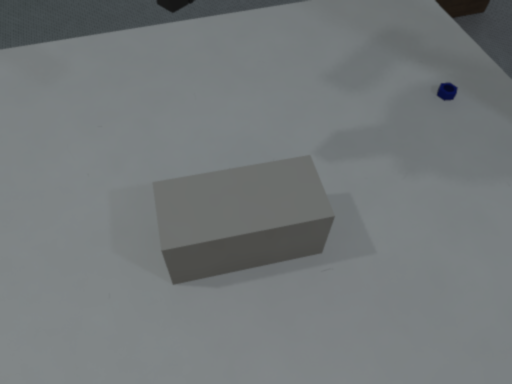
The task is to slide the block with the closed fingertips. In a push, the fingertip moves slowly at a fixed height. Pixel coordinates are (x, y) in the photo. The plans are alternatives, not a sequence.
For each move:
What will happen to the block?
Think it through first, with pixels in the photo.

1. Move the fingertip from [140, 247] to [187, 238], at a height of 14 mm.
Center of mass: [241, 219]
The line of the push goes through the center of mass.
That leaves almost no lever to turn it.
Answer: It slides along with almost no turn.

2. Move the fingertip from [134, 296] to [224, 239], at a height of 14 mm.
Center of mass: [241, 219]
Looking along the push, its line passes 1 mm left of the center of mass.
That leaves almost no lever to turn it.
Answer: It slides along with almost no turn.

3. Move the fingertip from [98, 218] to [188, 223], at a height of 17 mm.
Center of mass: [241, 219]
Looking along the push, its line passes 1 mm left of the center of mass.
That leaves almost no lever to turn it.
Answer: It slides along with almost no turn.

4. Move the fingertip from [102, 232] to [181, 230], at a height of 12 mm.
Center of mass: [241, 219]
The line of the push goes through the center of mass.
That leaves almost no lever to turn it.
Answer: It slides along with almost no turn.
